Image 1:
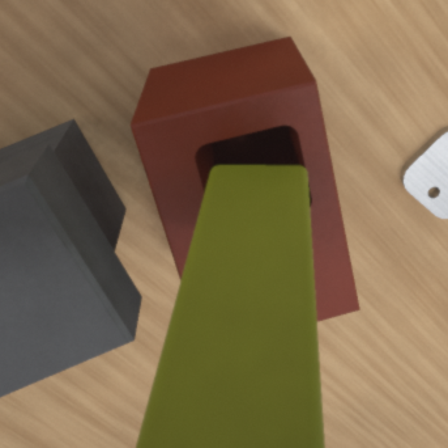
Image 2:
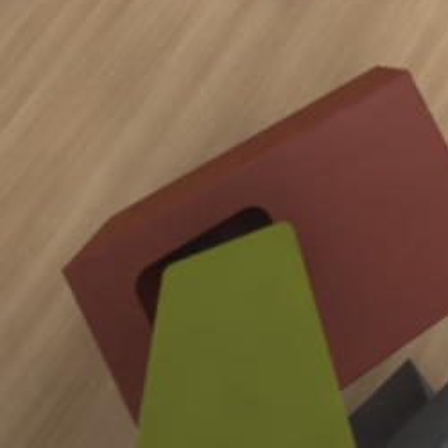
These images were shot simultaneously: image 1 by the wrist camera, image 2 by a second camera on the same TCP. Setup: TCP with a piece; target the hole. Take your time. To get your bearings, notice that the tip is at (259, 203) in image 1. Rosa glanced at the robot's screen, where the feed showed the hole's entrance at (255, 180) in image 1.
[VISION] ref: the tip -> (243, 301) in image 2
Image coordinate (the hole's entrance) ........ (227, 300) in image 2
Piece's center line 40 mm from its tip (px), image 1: (243, 388)
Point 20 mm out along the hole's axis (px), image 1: (264, 240)
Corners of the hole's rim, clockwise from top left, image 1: (191, 147), (295, 121), (314, 210), (216, 236)
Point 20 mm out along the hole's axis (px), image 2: (220, 354)
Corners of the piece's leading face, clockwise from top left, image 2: (170, 269), (284, 225), (312, 331), (200, 380)
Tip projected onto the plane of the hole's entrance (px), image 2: (244, 290)
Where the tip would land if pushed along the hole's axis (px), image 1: (257, 191)
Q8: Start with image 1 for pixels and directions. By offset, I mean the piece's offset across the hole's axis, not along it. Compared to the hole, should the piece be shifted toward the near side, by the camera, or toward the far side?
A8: Toward the near side, 3 mm.
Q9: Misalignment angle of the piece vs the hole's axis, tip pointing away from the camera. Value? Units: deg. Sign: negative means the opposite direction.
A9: -0.6
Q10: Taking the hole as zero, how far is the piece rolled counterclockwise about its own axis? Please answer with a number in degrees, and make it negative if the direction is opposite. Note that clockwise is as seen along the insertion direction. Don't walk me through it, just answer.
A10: -11.3
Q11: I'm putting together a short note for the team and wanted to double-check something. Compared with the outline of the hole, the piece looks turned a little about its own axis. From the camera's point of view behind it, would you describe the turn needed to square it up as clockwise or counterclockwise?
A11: Counterclockwise
